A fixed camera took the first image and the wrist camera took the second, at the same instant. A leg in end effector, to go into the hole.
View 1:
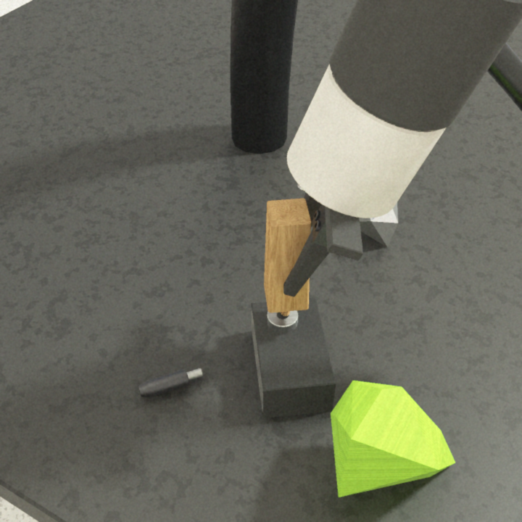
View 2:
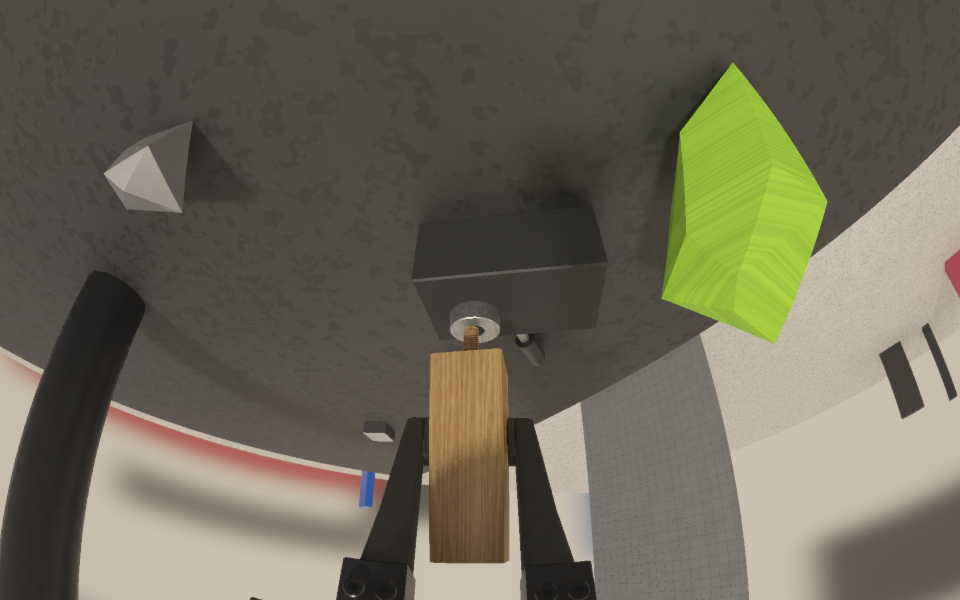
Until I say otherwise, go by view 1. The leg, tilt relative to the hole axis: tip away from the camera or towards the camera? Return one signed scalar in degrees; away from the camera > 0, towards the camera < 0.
+1

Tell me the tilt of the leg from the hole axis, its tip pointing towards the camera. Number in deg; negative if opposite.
-1

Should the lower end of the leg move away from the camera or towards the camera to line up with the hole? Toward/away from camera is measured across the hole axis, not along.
towards

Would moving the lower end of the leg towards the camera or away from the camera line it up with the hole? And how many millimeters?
towards, 1.5 mm

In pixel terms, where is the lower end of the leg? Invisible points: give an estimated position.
[285, 312]

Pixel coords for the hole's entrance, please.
[282, 314]

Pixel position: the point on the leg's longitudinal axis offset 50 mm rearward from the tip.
[287, 258]

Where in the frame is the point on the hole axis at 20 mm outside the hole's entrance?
[283, 293]

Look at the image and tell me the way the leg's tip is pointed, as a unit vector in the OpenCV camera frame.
[0.01, 0.70, 0.71]

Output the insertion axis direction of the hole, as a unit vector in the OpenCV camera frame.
[0.01, 0.71, 0.70]

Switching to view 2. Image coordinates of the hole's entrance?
[474, 331]

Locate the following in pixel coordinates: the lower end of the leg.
[471, 329]

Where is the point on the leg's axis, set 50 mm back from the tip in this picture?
[471, 456]

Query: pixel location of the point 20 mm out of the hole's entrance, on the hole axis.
[474, 377]

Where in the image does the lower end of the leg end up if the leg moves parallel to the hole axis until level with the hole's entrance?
[471, 329]

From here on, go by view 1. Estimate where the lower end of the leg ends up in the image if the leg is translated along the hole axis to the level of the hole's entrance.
[285, 312]
